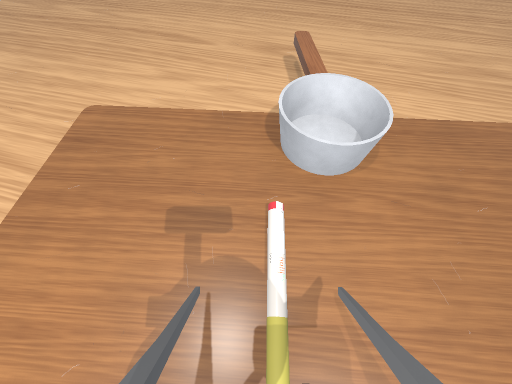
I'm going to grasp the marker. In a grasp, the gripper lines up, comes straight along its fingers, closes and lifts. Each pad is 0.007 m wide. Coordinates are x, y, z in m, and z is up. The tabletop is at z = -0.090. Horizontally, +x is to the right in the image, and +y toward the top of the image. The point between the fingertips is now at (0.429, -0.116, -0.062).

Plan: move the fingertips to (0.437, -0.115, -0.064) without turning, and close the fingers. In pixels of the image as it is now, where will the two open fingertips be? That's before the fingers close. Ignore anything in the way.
(211, 289) and (347, 289)

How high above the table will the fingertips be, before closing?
0.026 m

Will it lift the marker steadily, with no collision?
No.
